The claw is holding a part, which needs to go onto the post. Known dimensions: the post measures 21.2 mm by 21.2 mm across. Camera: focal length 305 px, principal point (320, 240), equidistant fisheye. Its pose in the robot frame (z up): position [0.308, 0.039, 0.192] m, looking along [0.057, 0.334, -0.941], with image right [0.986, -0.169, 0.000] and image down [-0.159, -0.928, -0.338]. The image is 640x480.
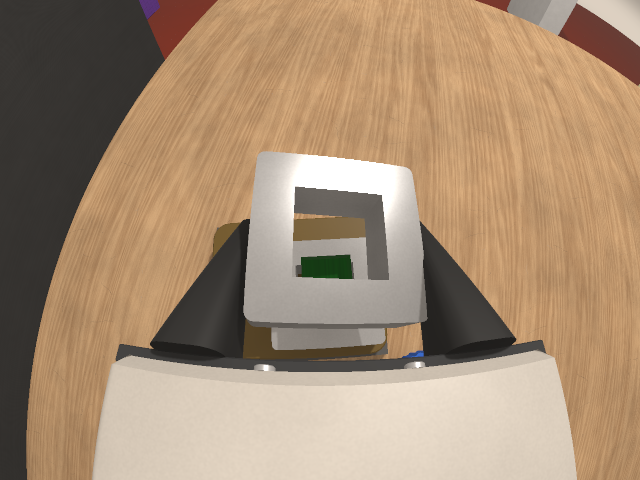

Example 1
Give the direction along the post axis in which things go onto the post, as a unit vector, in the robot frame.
[0.00, 0.00, -1.00]

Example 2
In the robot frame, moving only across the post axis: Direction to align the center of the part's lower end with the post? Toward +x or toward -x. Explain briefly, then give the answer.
Move to the right ≈ -0.1 mm, along [0.99, -0.17, 0.00]
Move toward the bottom of the picture ≈ 7.2 mm, along [-0.17, -0.99, 0.00]
x: -0.1 × 0.99 + 7.2 × -0.17 = -1.3 mm
=> -x

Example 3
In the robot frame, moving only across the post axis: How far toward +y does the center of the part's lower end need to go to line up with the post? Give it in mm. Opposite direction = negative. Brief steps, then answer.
Move to the right ≈ -0.1 mm, along [0.99, -0.17, 0.00]
Move toward the bottom of the picture ≈ 7.2 mm, along [-0.17, -0.99, 0.00]
y: -0.1 × -0.17 + 7.2 × -0.99 = -7.1 mm
=> -7.1

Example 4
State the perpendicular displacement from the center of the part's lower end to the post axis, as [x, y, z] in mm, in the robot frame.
[-1.3, -7.1, 0.0]

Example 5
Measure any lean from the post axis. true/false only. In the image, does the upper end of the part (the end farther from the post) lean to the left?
false

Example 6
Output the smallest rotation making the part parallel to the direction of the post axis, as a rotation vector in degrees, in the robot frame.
[-1, -10, 0]

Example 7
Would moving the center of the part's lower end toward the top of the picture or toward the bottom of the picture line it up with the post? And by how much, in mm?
Down, 7.2 mm

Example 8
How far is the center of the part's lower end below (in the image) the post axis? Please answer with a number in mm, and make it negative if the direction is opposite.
-7.2

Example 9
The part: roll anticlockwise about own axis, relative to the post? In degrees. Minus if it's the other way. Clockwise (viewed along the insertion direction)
-3

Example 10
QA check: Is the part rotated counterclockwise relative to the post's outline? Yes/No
No

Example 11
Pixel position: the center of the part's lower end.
(328, 252)

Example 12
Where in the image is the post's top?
(327, 278)

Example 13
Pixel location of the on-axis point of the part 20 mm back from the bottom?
(341, 232)

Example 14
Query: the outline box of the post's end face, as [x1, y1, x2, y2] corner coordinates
[305, 257, 349, 300]

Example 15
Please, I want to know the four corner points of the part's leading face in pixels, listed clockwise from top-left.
(257, 180), (391, 193), (403, 327), (247, 326)

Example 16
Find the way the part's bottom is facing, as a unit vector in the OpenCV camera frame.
[-0.18, 0.35, 0.92]

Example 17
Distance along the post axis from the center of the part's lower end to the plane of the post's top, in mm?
Can't tell exactly from nearly end-on: roughly 5 to 18 mm. A side view would settle it.

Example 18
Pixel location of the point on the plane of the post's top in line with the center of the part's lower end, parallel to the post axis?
(327, 262)

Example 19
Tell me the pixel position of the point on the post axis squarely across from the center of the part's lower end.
(328, 270)

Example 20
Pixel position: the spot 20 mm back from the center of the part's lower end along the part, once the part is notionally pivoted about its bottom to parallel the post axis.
(330, 232)
